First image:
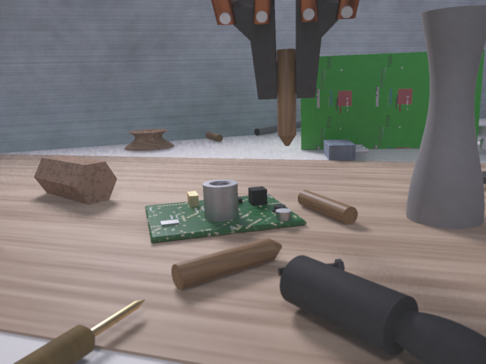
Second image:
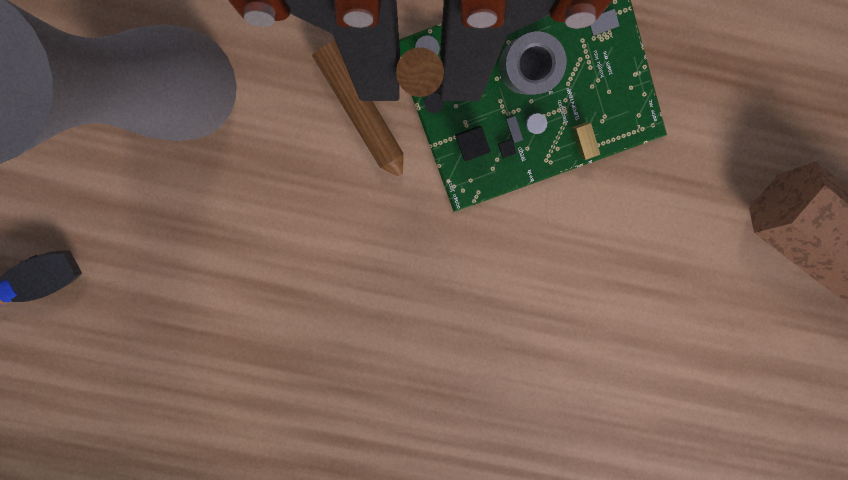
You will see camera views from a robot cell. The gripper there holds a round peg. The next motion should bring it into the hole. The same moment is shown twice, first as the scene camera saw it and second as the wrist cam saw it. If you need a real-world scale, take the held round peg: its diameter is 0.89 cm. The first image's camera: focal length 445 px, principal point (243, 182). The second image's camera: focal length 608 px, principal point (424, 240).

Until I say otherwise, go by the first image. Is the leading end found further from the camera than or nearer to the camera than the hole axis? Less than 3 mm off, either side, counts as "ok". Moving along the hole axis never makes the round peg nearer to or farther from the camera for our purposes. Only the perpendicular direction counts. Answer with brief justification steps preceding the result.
Leading end at (287, 145), hole at (220, 183)
Gap along the axis ≈ 17.0 mm
Pushed straight in, it lands at (287, 180)
Its miss has a component of 0.8 px further from the camera
Scale that way ≈ 0.44 px/mm
Offset = 0.8 / 0.44 = 1.8 mm
So: ok
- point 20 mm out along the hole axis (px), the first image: (218, 142)
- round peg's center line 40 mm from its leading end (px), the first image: (286, 60)
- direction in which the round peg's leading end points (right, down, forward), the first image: [0.03, 0.98, 0.22]
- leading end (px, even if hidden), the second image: (420, 78)
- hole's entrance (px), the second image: (536, 63)
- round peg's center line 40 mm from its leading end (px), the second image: (420, 73)
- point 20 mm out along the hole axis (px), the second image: (551, 59)
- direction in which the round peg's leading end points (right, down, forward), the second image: [-0.01, -0.23, 0.97]
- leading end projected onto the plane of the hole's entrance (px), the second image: (420, 79)
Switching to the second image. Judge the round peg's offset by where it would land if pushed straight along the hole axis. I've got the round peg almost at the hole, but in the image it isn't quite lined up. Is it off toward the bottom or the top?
bottom
